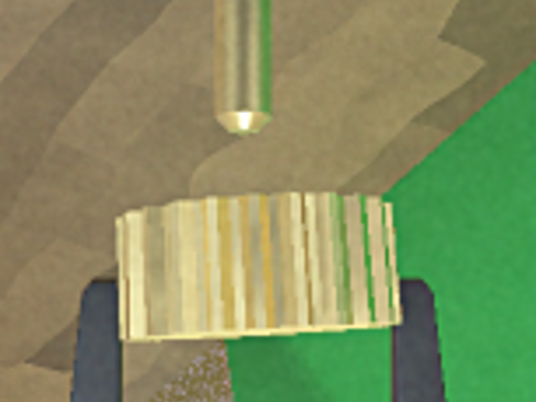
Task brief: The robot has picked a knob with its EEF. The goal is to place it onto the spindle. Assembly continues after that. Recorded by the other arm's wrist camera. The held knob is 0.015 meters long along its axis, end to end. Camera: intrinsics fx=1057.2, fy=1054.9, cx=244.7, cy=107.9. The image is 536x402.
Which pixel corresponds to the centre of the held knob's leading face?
(253, 214)

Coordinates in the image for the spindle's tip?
(244, 130)

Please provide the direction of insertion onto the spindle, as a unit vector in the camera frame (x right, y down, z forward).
[0.00, -0.97, 0.24]

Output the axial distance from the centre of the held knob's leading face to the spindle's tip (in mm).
9.6

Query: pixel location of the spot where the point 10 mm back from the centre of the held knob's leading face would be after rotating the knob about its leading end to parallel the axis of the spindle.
(254, 294)

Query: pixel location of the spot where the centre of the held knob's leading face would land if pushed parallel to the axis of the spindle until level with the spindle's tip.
(253, 140)

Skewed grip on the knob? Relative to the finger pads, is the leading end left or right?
Left

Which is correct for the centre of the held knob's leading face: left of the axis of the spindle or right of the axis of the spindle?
Right

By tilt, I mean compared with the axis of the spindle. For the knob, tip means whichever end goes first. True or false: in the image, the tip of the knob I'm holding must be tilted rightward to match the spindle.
True

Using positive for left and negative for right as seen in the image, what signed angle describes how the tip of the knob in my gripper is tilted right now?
3°
